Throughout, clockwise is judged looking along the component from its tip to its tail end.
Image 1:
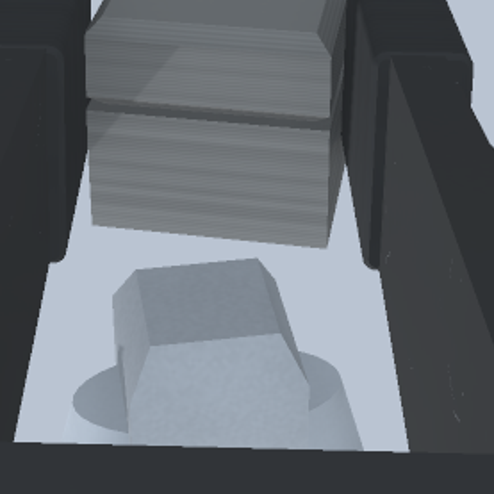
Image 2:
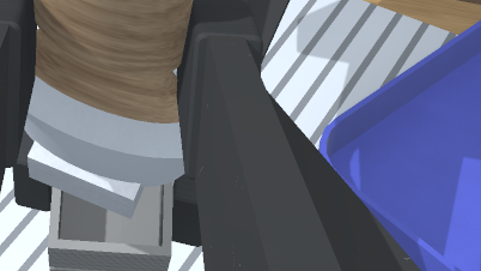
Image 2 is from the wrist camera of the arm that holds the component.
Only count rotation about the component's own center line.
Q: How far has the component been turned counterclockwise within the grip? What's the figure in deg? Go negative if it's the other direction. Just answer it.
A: 19

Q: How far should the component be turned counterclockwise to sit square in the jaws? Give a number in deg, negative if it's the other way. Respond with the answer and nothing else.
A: -19
